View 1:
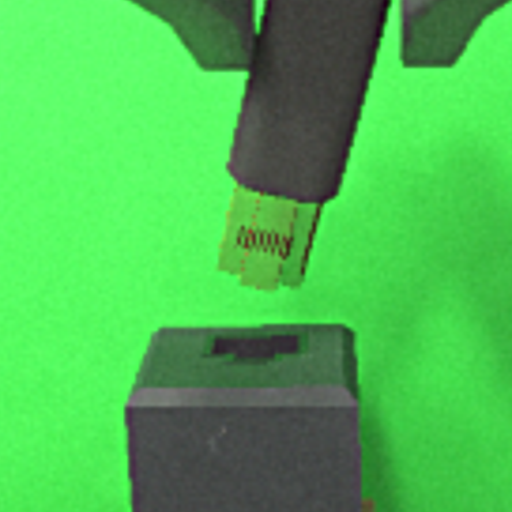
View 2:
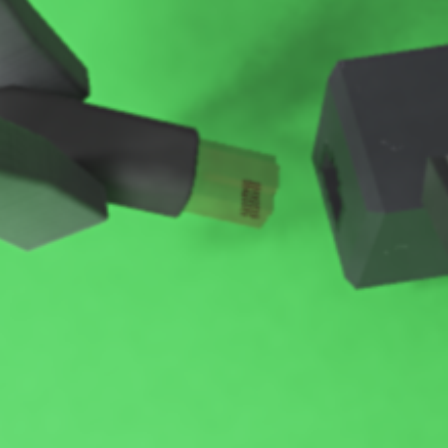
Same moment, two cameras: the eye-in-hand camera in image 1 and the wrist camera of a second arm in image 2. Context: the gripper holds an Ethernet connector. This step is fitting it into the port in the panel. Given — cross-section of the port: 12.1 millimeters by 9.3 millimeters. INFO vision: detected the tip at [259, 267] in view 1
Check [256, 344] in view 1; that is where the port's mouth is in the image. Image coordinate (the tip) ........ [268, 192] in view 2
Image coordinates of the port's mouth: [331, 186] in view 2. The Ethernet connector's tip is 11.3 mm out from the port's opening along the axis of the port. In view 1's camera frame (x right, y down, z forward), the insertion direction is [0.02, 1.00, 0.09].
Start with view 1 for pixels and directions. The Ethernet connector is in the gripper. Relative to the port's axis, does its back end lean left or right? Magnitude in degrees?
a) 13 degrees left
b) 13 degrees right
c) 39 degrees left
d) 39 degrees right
b
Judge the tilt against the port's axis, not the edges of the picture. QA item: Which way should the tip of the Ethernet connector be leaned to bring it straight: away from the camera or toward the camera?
The tip should be leaned 18° toward the camera.
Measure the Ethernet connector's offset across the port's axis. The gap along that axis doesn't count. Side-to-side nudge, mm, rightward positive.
-0.8 mm
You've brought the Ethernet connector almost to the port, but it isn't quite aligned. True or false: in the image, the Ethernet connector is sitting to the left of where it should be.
False
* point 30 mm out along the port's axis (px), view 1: [249, 133]
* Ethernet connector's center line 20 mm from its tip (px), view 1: [291, 142]
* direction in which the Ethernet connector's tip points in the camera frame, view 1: [-0.22, 0.90, 0.37]
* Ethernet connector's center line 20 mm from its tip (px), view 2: [161, 168]
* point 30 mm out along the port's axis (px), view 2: [166, 212]
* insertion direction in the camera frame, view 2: [0.99, -0.15, 0.03]
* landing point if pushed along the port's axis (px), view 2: [330, 183]
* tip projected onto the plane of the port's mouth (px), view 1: [262, 344]
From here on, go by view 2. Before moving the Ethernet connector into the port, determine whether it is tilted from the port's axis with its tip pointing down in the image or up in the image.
down
